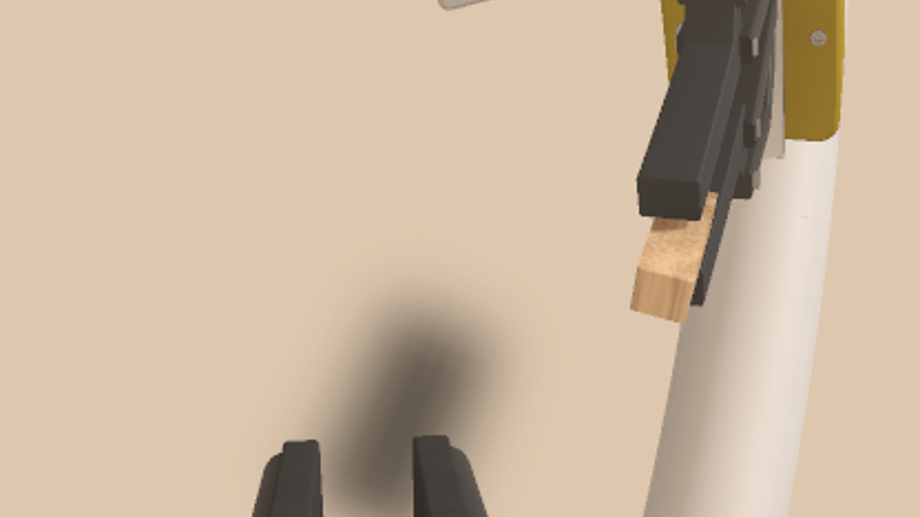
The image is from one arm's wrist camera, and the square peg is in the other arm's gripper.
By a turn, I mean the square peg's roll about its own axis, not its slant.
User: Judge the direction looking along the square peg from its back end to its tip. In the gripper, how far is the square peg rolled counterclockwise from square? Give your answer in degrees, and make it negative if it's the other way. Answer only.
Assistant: 12

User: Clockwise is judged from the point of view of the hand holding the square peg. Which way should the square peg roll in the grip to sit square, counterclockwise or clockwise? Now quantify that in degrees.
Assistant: clockwise, 12 deg

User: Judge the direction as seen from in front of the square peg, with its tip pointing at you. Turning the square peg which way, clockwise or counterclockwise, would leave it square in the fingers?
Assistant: counterclockwise
